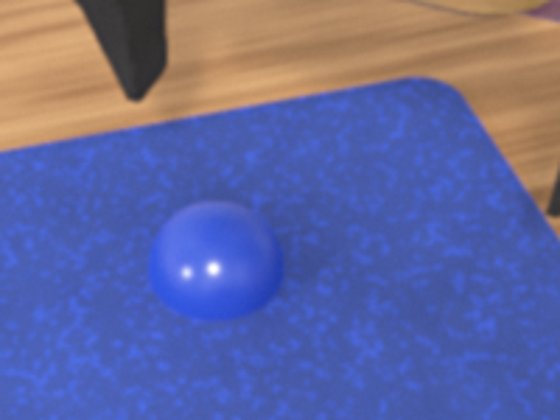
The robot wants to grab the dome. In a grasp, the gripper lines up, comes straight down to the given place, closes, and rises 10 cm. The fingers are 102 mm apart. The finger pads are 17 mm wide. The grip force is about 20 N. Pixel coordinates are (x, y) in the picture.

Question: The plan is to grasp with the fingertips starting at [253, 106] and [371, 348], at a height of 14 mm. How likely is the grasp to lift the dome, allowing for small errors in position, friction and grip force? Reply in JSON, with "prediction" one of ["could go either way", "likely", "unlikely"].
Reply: {"prediction": "unlikely"}
